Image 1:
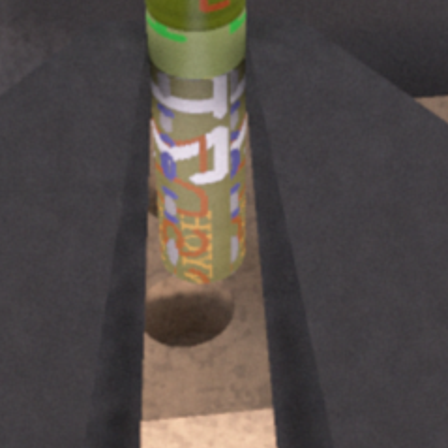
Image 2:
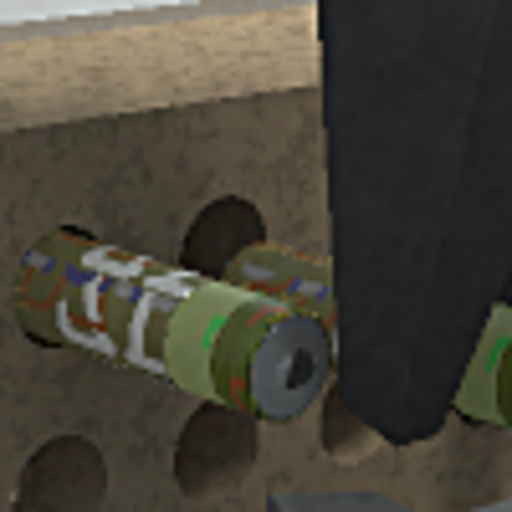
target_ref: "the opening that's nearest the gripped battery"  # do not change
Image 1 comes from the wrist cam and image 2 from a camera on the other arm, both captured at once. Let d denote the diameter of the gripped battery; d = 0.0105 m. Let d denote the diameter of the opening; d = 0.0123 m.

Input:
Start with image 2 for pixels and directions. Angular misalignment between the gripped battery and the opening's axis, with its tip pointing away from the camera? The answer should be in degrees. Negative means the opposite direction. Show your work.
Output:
Tip at (255, 293)
30 mm back along its center line: (465, 354)
If it were straight, that would be at (477, 365)
The difference has a component of 14.1 px nearer to the camera
At about 6.82 px/mm, that's 14.1 / 6.82 = 2.1 mm
Its rear end leans asin(2.1 / 30) = 4° that way, so its tip points further from the camera
Final answer: 4
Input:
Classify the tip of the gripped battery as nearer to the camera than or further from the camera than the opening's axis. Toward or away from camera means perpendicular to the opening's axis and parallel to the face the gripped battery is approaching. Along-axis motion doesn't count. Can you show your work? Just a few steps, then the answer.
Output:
Image 2: tip at (255, 293), opening at (223, 254)
Image 1: tip at (203, 252), opening at (186, 309)
Let g be the gap along the axis, d the offset away from image 2's camera, and s the offset downward in image 2
s ≈ 2.8 mm
In image 2 it looks 4.2 mm out along the axis: 0.71 g + 0.71 d - 0.01 s = 4.2
In image 1 it looks 2.9 mm across the axis (right is positive): -0.89 d + 0.45 s = 2.9
Solving: g = 7.8 mm, d = -1.8 mm
Final answer: Nearer
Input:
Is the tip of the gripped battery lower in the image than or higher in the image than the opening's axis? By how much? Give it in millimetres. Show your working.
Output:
Tip at (255, 293), opening at (223, 254)
Gap along the axis ≈ 7.7 mm
Pushed straight in, it lands at (204, 277)
Its miss has a component of 27.7 px toward the bottom of the picture
Scale that way ≈ 9.73 px/mm
Offset = 27.7 / 9.73 = 2.8 mm
Final answer: Lower, 2.8 mm
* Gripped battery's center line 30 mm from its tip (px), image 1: (197, 68)
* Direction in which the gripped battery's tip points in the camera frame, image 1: [-0.05, 0.79, 0.61]
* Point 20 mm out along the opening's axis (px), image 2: (362, 297)
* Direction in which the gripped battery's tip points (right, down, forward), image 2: [-0.63, -0.25, 0.74]
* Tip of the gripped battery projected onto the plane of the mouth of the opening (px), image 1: (207, 295)
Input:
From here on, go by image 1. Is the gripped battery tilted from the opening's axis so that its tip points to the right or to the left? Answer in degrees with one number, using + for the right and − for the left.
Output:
-3
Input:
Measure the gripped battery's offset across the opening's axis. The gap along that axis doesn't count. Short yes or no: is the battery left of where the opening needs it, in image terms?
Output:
No
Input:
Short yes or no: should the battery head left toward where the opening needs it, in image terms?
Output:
Yes
